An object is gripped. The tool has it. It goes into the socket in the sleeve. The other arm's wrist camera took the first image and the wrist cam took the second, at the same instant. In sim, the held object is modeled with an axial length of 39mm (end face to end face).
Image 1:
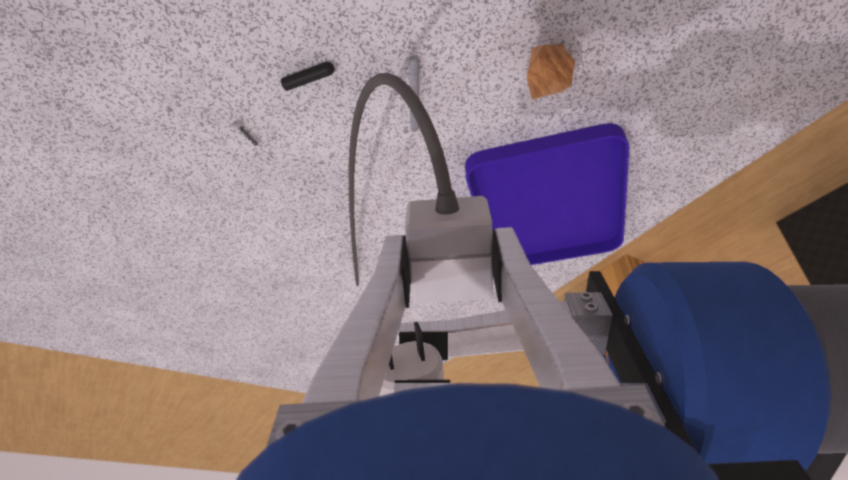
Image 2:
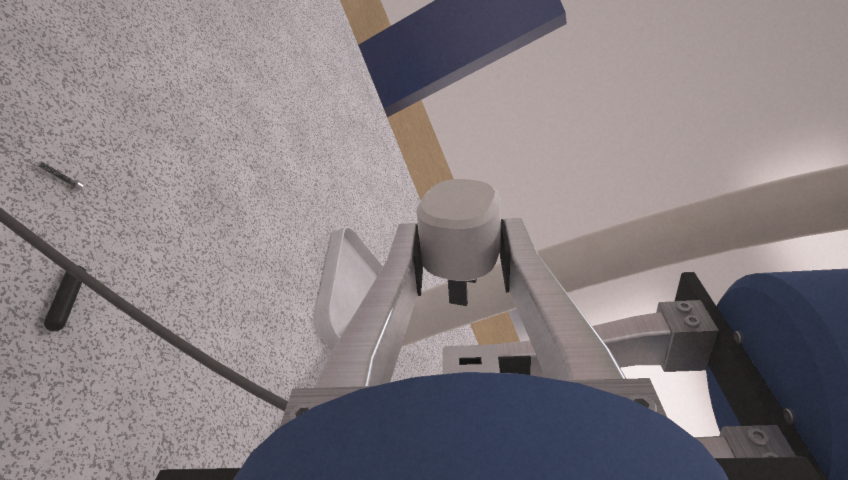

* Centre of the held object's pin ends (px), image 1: (401, 329)
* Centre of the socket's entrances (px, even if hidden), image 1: (452, 285)
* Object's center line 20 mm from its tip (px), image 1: (407, 368)
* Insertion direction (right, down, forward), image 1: [-0.08, -0.87, -0.49]
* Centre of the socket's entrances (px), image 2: (471, 374)
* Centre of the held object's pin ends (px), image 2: (463, 292)
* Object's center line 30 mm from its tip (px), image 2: (459, 222)
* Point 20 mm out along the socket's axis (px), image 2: (469, 333)
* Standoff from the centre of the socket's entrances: 20.1 mm
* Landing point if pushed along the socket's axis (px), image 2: (465, 332)
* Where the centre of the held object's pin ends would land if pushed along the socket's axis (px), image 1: (396, 286)
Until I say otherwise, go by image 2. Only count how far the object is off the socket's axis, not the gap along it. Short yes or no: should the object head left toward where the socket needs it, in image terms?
No
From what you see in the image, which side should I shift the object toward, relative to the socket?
The right
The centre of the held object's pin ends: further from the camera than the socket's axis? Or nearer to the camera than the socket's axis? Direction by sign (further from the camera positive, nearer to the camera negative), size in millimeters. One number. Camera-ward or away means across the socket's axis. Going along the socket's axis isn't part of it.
20.5
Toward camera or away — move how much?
20.5 mm toward the camera.
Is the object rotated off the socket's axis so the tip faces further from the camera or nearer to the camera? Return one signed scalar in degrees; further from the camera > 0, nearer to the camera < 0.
0.5
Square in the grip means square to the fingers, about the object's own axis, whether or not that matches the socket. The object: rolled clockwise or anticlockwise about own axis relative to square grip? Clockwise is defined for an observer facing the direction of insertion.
Clockwise
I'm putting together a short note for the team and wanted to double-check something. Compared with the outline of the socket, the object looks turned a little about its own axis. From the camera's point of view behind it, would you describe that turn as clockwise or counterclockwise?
Clockwise
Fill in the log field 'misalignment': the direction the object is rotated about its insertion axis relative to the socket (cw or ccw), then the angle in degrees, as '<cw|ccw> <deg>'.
cw 17.1
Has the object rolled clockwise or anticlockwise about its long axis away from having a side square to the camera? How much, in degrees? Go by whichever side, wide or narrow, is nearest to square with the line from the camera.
Clockwise, 17.2°
